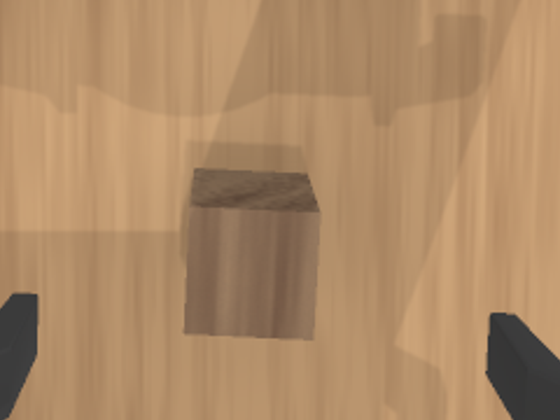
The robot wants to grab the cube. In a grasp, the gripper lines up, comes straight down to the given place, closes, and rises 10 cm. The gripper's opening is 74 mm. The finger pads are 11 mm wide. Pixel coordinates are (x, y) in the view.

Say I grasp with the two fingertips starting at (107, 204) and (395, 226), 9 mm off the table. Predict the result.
It's held firmly, and lifts cleanly.
